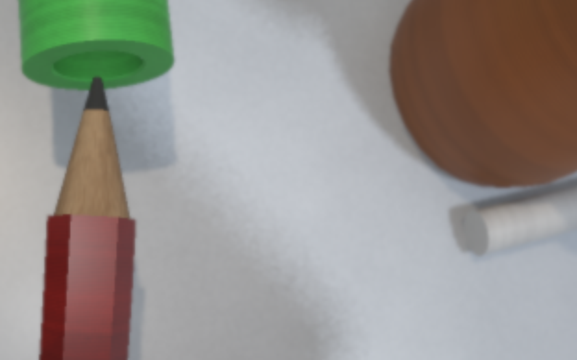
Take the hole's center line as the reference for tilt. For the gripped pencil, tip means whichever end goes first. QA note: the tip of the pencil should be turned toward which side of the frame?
Left

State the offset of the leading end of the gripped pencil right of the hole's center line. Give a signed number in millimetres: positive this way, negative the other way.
-0.2

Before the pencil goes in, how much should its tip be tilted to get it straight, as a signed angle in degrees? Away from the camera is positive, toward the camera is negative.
+6°

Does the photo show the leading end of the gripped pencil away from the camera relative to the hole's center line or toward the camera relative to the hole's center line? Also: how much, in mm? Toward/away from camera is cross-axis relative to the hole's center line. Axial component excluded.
Toward, 3.5 mm

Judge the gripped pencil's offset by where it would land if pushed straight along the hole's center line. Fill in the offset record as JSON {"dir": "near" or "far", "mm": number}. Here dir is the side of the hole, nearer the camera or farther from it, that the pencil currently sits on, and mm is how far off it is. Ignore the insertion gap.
{"dir": "near", "mm": 3.5}
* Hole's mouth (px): (98, 67)
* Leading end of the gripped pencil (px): (97, 77)
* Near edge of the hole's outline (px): (97, 51)
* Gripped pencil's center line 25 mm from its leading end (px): (86, 312)
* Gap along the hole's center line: 2.4 mm
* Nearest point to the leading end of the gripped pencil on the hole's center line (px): (99, 87)
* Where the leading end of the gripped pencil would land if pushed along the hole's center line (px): (95, 56)
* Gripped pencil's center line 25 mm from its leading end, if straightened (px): (110, 313)
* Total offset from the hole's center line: 3.5 mm
